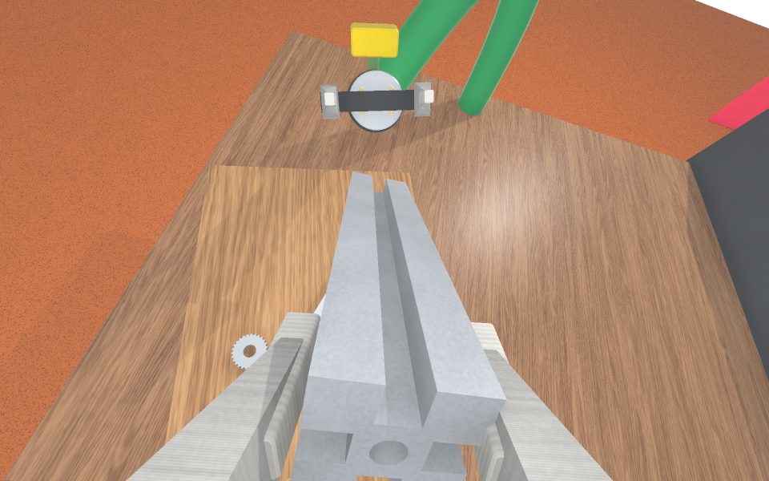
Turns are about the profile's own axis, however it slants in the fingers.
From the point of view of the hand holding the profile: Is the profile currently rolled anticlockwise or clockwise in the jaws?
Clockwise
